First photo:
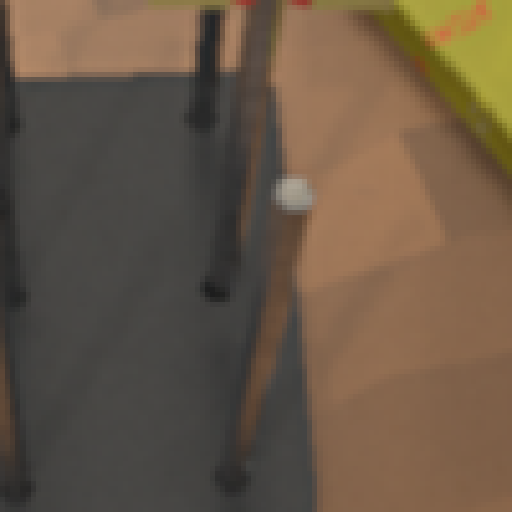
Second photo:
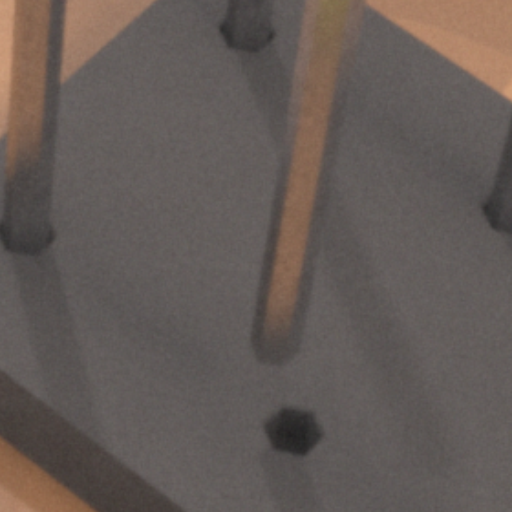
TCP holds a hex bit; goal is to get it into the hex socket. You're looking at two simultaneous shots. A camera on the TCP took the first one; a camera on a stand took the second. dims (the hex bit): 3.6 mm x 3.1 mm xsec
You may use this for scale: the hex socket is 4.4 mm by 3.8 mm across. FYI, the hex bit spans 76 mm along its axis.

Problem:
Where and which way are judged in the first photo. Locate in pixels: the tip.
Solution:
(222, 279)
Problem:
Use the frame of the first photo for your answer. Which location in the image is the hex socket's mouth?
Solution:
(216, 288)
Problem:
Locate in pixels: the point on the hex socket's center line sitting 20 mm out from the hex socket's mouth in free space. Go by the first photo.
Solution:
(227, 214)
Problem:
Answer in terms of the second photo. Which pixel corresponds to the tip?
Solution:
(274, 349)
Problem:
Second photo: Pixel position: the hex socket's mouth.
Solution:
(293, 430)
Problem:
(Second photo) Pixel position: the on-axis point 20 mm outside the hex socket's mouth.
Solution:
(324, 276)
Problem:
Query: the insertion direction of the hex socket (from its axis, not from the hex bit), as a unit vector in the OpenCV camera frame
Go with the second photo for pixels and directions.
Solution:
[0.00, 0.57, 0.82]
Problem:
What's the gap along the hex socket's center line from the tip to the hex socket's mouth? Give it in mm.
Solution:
8.0 mm
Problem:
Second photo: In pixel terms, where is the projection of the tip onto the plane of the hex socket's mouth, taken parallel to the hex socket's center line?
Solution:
(263, 408)
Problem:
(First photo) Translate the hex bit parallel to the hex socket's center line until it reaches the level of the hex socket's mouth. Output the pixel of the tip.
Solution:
(218, 307)
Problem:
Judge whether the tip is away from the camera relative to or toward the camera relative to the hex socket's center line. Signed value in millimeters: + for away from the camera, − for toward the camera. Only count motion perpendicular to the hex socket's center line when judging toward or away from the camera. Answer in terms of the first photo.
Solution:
-2.7
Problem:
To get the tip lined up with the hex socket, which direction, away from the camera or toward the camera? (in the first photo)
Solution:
away
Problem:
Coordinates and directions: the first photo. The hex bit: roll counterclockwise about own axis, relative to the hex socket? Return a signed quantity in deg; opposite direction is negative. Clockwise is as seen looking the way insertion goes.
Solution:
-3
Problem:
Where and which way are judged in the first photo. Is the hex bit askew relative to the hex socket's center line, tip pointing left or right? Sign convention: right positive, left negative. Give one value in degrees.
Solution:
0
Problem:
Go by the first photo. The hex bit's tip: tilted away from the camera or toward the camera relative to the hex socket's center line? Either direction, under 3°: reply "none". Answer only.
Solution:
none
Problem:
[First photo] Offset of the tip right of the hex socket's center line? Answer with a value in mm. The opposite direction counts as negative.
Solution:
+0.6
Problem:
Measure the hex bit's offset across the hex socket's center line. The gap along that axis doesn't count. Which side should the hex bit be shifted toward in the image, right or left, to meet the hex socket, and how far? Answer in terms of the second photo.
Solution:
Right, 2.4 mm
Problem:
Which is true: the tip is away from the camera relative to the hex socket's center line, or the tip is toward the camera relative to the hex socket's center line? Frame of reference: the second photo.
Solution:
away
